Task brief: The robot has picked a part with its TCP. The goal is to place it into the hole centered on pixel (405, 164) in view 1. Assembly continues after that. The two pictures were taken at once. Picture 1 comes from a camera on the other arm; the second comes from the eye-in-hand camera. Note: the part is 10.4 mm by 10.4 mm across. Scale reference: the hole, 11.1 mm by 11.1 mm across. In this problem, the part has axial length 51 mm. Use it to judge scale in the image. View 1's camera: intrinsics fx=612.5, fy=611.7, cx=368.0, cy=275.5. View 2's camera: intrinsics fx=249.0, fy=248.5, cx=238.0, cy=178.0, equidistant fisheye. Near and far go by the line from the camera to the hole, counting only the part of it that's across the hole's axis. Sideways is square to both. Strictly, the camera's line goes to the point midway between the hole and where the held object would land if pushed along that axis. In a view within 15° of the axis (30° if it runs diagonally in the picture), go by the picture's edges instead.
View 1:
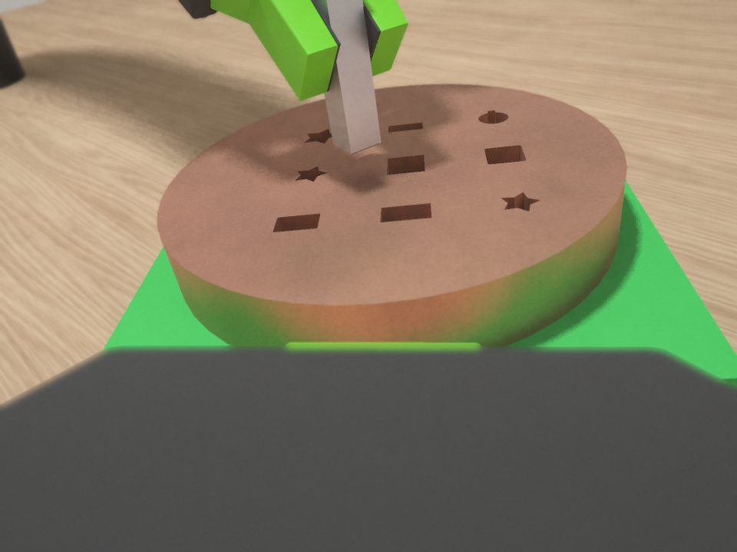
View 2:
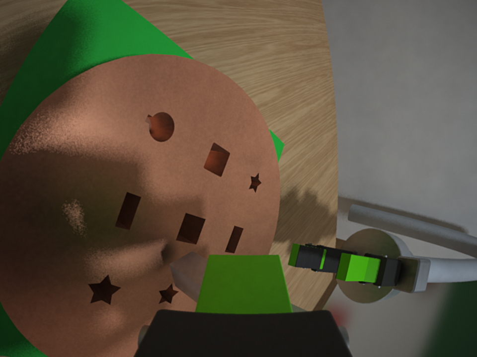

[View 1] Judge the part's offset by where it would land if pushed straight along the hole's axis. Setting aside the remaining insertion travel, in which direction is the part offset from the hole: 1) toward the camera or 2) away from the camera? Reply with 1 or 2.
2
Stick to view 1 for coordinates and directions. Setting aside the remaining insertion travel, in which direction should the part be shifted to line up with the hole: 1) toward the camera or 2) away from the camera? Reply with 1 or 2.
1
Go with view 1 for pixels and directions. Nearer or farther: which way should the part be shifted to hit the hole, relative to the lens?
Nearer
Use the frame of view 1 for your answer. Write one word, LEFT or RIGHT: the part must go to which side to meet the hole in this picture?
RIGHT
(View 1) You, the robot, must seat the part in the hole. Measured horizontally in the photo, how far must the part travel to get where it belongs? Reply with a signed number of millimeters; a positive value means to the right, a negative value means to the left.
+13 mm
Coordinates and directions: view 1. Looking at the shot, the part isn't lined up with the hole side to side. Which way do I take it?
Right
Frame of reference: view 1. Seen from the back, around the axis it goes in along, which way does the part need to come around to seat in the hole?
Clockwise
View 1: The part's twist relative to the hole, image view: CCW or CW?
CCW
